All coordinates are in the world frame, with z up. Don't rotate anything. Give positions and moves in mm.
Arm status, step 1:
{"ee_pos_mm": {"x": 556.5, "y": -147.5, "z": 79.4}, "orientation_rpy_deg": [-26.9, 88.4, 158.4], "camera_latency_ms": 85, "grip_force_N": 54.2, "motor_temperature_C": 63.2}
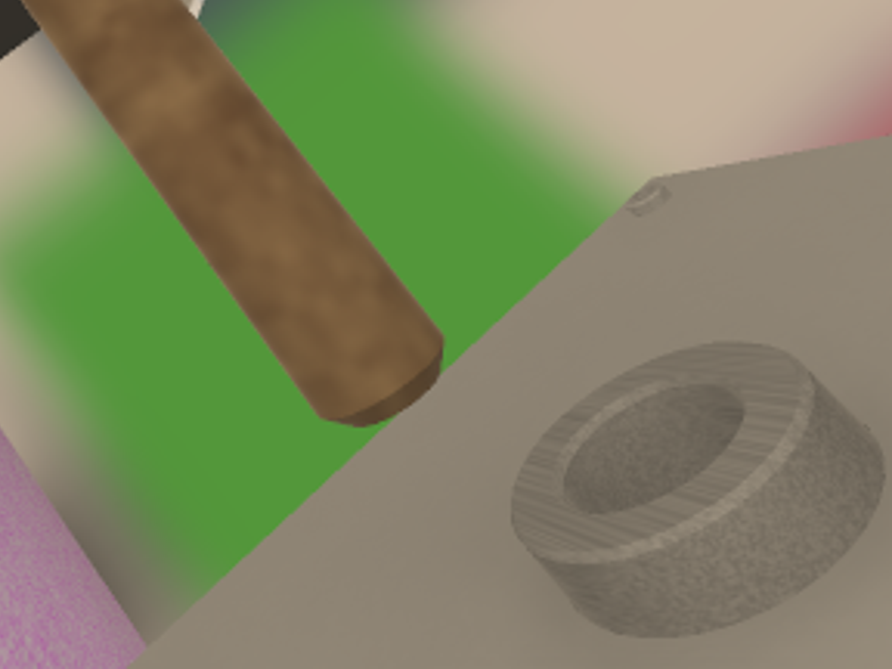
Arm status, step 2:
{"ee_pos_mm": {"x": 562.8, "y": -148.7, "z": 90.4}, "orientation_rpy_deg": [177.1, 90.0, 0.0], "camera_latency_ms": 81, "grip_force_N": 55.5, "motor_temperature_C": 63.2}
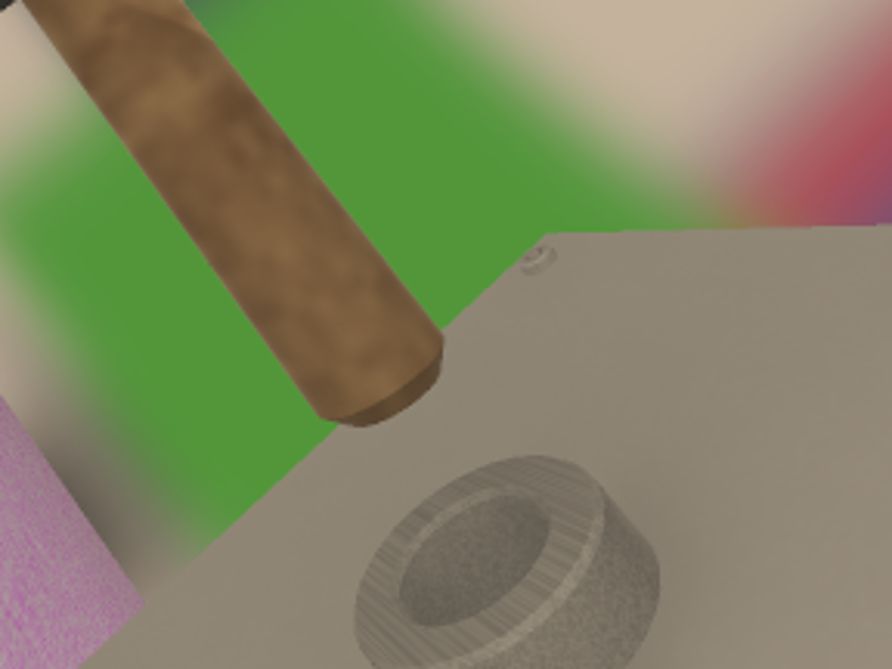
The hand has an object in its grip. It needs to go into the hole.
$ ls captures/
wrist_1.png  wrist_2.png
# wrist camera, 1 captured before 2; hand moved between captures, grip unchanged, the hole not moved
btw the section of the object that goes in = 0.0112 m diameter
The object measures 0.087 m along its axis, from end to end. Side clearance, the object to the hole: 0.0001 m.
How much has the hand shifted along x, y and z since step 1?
{"x": 6.3, "y": -1.2, "z": 11.0}

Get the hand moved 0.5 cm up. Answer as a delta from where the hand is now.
{"x": 0.0, "y": 0.0, "z": 5.0}
